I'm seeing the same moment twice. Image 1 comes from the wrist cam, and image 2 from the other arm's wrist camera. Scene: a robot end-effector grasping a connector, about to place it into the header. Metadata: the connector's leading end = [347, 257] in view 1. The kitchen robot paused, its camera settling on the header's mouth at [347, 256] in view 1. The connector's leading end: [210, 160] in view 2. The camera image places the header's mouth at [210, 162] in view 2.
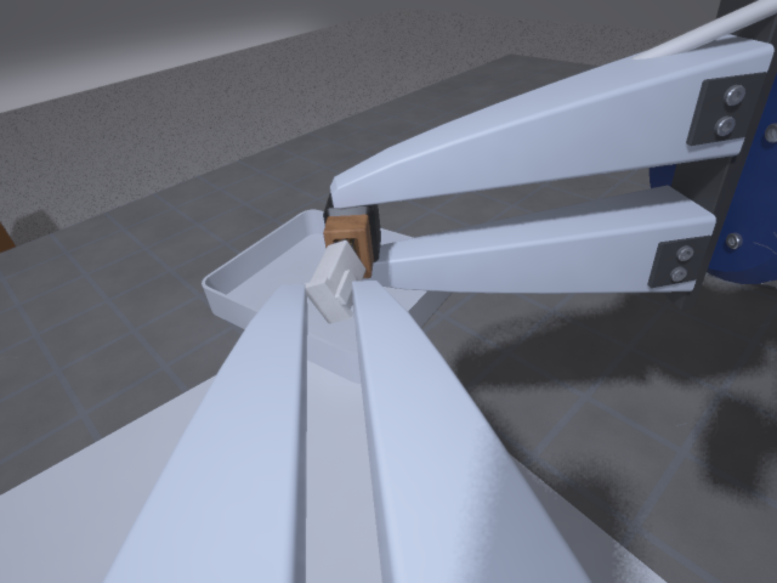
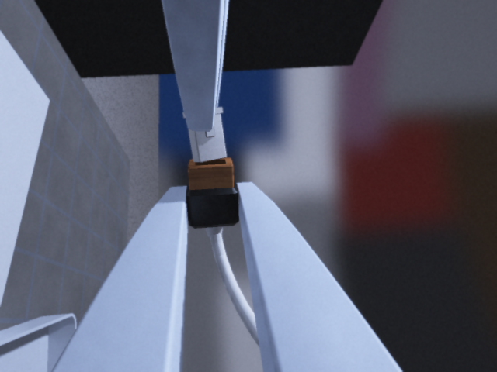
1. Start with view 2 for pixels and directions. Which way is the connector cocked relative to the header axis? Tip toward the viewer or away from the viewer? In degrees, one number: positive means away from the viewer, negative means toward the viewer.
-10
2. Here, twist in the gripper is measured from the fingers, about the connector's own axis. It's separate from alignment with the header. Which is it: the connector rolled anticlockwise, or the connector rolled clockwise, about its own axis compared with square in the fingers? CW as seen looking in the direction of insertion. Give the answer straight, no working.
anticlockwise
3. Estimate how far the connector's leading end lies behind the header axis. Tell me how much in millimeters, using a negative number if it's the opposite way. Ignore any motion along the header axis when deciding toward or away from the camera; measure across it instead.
0.1
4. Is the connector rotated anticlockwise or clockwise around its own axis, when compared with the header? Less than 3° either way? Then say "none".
anticlockwise
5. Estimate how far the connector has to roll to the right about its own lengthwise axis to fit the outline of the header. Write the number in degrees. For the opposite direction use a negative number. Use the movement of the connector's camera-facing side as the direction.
-23
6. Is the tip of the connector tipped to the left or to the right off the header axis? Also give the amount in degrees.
5° right
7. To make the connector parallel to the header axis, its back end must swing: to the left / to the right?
right
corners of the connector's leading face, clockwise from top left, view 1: [326, 245], [346, 239], [367, 269], [347, 275]
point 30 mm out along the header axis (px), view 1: [333, 329]
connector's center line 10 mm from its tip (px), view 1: [336, 282]
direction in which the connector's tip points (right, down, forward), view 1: [0.23, -0.67, 0.71]
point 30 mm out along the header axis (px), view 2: [205, 76]
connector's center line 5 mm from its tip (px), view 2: [208, 146]
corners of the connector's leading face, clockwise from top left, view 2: [193, 162], [220, 157], [227, 157], [199, 162]
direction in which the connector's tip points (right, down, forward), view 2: [0.14, 0.98, 0.16]
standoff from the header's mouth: 0.8 mm
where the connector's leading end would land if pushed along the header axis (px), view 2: [210, 162]
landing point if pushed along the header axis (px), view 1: [347, 256]
